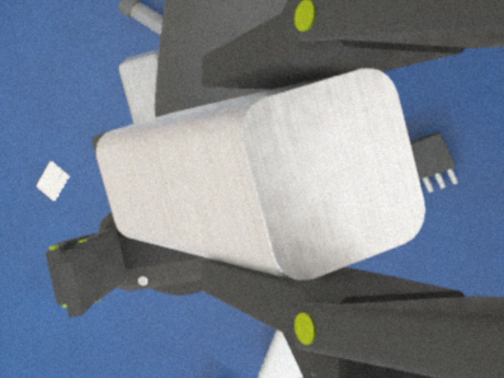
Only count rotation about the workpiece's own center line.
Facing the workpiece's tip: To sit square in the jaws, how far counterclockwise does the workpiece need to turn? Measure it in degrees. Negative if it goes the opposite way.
17
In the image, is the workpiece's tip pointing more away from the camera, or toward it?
away
